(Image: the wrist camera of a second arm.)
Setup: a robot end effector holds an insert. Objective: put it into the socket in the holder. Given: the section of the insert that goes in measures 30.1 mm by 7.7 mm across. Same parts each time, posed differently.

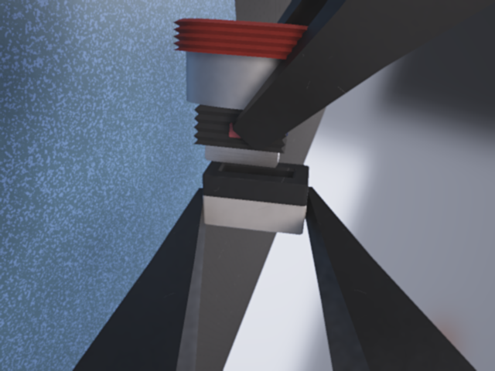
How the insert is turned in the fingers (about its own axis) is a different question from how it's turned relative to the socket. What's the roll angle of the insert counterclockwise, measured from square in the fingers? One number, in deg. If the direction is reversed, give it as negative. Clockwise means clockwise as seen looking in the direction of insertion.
-16
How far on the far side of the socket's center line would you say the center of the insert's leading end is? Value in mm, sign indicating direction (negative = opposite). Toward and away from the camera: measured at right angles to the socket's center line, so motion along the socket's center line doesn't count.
-1
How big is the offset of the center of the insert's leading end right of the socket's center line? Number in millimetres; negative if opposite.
-7
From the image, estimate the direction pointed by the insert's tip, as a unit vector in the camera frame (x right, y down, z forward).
[-0.07, 0.94, 0.33]
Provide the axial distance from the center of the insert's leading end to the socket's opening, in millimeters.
4

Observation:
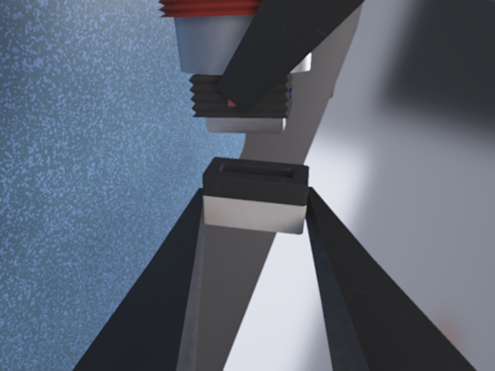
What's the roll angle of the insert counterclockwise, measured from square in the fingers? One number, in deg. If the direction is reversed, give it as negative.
0
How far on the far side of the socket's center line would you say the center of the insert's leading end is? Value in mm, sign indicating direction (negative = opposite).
-3
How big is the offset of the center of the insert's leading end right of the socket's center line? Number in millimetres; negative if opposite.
-5
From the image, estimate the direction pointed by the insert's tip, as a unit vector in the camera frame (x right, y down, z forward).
[0.03, 0.90, 0.42]
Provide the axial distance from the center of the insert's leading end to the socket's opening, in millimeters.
18

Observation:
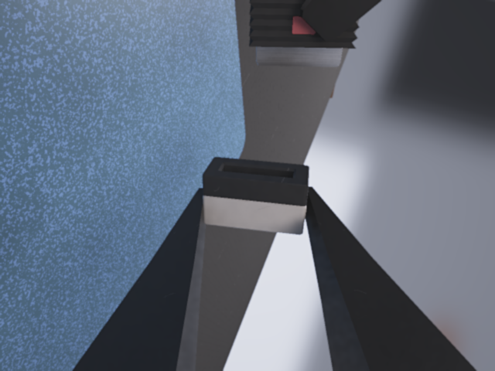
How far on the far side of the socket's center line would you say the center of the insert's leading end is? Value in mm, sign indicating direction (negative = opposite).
-1
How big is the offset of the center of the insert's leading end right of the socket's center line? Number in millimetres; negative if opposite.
13
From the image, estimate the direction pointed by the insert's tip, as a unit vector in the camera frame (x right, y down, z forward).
[-0.01, 0.84, 0.54]
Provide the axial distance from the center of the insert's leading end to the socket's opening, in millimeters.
44

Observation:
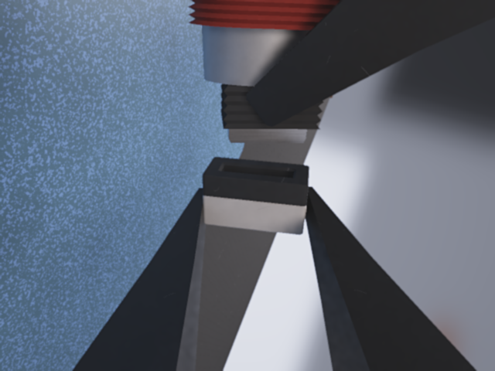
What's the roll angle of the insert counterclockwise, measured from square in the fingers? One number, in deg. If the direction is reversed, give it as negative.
15
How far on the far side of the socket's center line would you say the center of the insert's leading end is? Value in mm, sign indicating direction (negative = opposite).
-4
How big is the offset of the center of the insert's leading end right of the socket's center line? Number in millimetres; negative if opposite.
3
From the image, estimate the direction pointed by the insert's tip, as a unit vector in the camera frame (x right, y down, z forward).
[-0.04, 0.90, 0.44]
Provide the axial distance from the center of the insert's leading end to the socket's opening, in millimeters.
15

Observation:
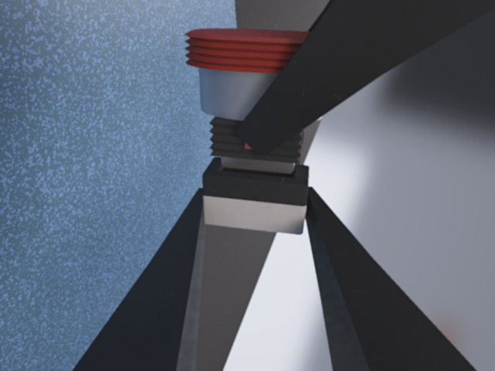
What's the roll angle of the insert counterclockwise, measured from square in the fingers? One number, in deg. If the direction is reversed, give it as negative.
0
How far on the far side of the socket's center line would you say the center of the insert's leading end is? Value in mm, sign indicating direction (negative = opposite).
0
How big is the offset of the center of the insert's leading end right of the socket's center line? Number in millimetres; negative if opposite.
0
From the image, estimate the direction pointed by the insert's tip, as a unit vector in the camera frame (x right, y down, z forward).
[-0.03, 0.90, 0.44]
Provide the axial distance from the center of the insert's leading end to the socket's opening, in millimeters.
1

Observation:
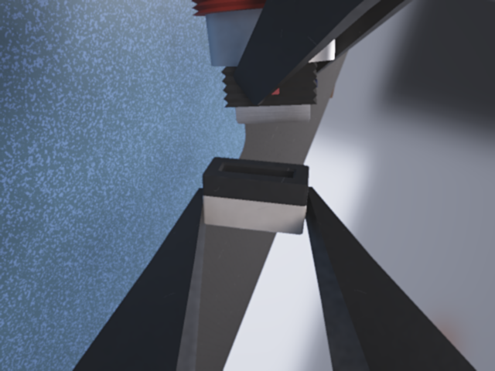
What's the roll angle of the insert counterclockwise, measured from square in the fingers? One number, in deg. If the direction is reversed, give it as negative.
25
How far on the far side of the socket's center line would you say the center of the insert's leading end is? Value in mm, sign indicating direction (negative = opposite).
6
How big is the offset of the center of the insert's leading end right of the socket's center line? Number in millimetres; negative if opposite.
5
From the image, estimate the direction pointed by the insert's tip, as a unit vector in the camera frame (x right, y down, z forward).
[0.06, 0.93, 0.37]
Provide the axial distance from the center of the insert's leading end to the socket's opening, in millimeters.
20

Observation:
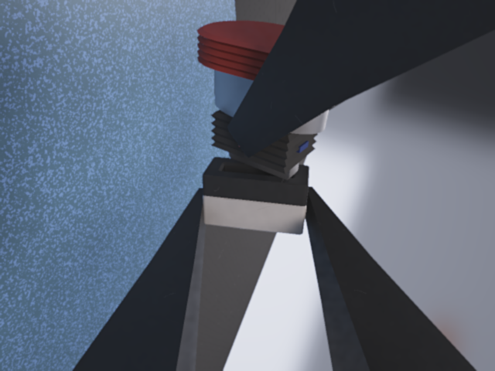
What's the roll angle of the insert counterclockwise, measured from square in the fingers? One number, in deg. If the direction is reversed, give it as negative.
4
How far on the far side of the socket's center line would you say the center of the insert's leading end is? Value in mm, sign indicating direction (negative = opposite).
1
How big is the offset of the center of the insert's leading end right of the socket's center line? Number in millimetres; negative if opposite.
2
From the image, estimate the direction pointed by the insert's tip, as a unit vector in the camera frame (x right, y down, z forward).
[-0.06, 0.83, 0.55]
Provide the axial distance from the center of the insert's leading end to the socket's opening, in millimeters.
2

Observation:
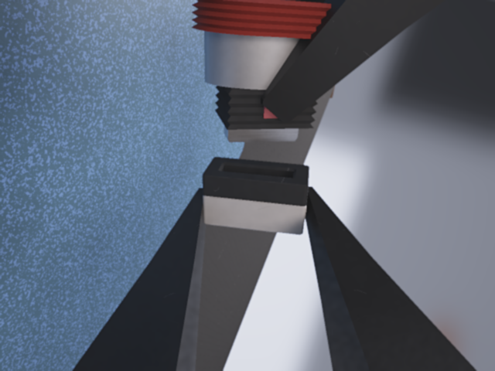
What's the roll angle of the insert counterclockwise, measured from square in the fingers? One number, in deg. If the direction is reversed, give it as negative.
-5
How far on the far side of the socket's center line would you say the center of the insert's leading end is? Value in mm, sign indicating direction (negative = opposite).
5
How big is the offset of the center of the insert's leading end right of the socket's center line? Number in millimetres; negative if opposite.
1
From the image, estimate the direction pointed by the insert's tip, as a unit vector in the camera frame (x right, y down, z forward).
[-0.07, 0.89, 0.45]
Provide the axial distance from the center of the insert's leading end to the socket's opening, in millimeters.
12
